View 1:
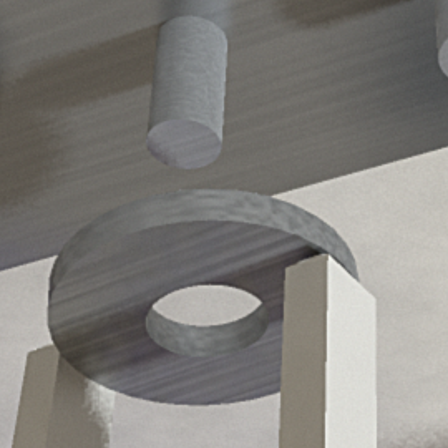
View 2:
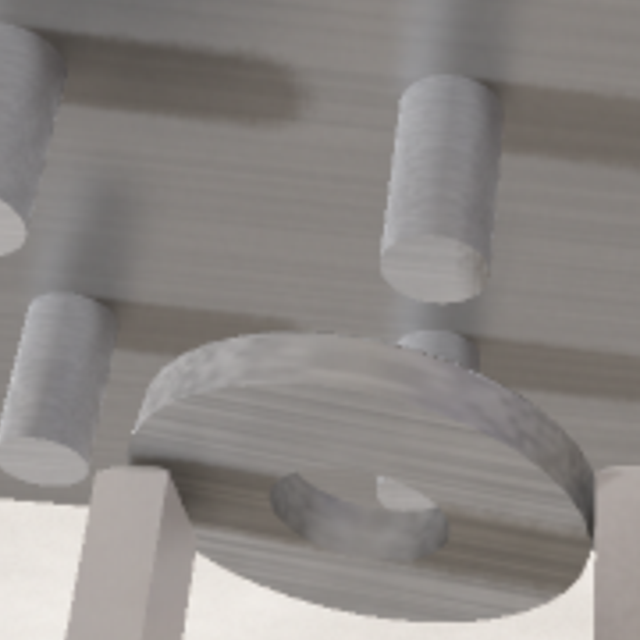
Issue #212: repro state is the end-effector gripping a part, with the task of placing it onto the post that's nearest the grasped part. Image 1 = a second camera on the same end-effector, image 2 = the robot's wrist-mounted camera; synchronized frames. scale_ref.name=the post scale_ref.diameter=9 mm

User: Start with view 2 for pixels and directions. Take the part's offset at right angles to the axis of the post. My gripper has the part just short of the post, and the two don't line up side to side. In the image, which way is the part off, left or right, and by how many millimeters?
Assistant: Left, 3.0 mm
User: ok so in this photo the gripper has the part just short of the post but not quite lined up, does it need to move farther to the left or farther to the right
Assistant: farther to the right
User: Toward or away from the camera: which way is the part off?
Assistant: Toward the camera
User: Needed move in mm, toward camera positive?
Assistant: -2.3 mm
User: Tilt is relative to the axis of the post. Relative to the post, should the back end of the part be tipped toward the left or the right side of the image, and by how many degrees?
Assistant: Toward the right side, 6.1 degrees
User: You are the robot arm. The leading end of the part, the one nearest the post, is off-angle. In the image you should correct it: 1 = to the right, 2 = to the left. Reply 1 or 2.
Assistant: 2
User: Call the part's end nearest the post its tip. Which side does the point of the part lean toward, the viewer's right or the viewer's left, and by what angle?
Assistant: The viewer's right, 6.1°
